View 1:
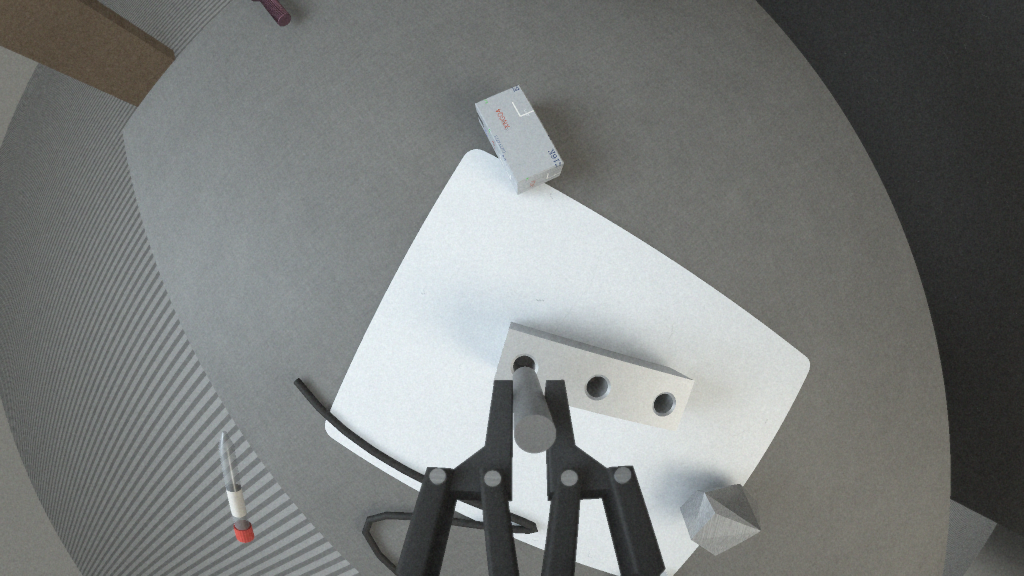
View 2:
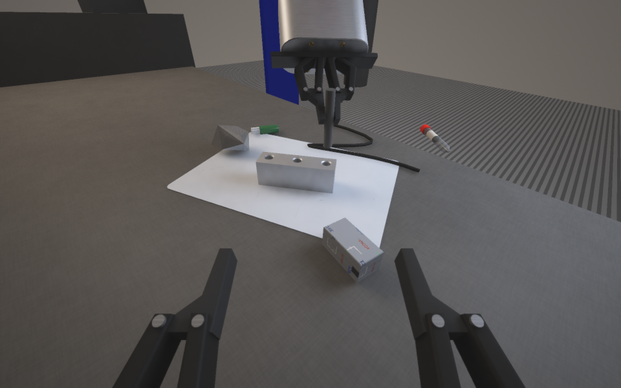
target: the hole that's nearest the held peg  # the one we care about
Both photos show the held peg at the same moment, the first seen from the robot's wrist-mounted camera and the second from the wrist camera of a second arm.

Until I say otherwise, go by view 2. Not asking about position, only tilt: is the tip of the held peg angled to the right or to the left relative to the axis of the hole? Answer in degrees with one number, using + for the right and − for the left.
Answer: 1
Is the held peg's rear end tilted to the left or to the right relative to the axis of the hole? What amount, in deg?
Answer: 1 deg left
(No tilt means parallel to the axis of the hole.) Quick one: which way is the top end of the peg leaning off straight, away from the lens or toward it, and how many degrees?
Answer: Toward the lens, 2°
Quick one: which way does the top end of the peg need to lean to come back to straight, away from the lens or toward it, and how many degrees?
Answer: Away from the lens, 2°
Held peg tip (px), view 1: (524, 379)
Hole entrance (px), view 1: (524, 367)
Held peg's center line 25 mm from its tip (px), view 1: (527, 394)
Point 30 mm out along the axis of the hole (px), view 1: (525, 382)
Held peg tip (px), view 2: (327, 146)
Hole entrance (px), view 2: (326, 163)
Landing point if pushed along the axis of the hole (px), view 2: (326, 163)
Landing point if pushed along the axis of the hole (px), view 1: (524, 367)
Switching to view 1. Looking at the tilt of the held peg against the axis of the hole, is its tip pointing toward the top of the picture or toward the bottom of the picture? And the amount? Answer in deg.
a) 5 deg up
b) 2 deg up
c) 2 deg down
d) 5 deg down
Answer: c
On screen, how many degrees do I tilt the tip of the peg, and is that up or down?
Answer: 2°, up
